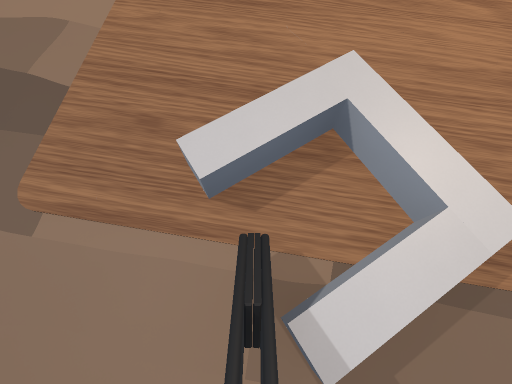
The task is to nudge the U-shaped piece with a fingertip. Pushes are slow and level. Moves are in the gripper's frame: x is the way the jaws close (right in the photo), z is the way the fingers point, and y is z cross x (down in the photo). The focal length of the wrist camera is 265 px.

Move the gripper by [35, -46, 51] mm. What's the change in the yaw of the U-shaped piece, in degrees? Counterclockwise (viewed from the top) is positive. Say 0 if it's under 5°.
-15

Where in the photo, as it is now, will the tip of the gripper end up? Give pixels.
[329, 109]

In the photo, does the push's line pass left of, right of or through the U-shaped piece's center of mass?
Left of it
